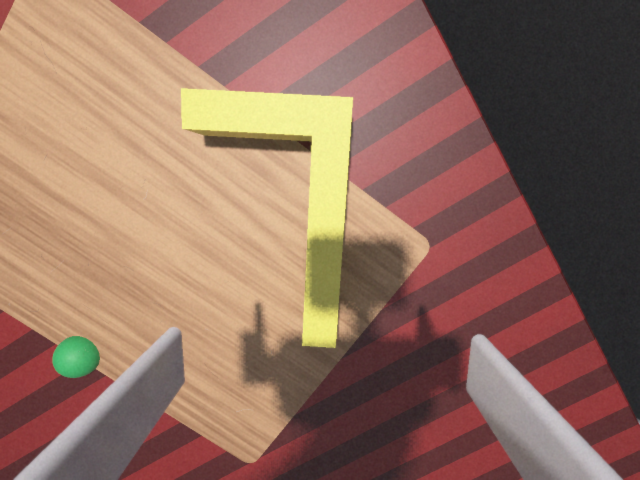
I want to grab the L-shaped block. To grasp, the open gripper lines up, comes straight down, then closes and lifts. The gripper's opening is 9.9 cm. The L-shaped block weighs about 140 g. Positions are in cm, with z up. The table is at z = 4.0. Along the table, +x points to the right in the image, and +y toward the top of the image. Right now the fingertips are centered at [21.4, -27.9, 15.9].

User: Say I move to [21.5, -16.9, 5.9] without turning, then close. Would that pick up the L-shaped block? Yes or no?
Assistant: No

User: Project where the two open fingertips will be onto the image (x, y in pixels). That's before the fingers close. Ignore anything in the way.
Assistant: [244, 91] and [415, 93]

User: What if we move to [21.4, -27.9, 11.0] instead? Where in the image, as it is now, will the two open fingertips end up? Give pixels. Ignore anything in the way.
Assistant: [226, 303] and [426, 307]

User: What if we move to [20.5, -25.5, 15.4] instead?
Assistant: [162, 286] and [442, 293]
